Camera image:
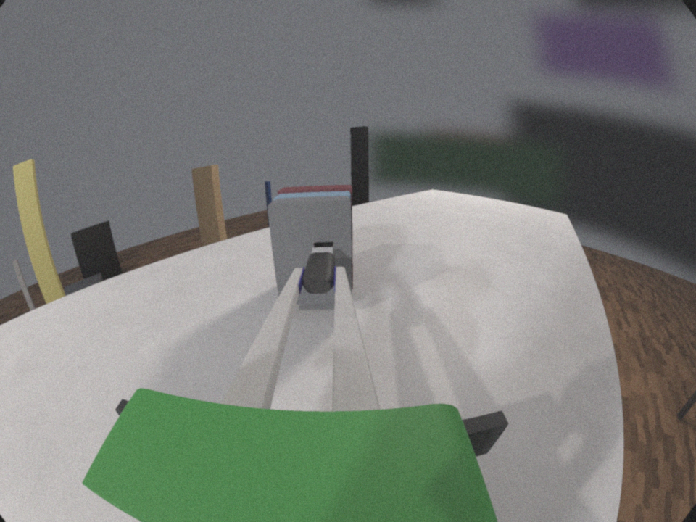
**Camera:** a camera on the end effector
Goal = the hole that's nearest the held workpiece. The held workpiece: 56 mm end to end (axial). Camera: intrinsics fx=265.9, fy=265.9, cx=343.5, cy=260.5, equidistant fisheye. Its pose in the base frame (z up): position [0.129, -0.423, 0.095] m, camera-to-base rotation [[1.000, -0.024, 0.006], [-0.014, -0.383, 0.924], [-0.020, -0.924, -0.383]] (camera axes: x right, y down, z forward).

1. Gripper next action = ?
It's lined up and straight, so guide it straight in.

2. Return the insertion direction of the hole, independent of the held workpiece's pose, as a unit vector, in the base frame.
[0.00, 1.00, 0.00]

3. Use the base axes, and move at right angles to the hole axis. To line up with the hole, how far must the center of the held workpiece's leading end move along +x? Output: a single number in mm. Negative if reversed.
0

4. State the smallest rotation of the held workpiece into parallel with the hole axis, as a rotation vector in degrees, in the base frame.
[0, 0, 0]

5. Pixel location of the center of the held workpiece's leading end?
[323, 252]

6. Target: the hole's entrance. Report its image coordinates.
[323, 248]

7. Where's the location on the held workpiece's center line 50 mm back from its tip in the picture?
[318, 282]

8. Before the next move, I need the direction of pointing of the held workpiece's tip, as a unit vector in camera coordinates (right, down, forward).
[-0.01, -0.39, 0.92]

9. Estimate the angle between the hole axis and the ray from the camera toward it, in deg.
20°

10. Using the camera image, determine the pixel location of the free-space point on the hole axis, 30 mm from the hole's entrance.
[321, 262]

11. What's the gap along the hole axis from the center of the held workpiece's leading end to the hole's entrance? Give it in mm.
11 mm

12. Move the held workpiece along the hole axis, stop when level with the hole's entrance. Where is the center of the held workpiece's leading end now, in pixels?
[323, 247]
